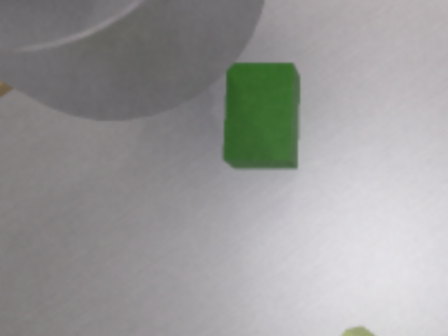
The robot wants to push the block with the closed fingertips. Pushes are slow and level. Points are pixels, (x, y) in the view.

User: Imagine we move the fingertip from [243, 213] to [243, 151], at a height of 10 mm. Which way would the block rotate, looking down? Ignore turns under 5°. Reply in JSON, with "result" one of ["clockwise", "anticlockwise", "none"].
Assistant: {"result": "clockwise"}
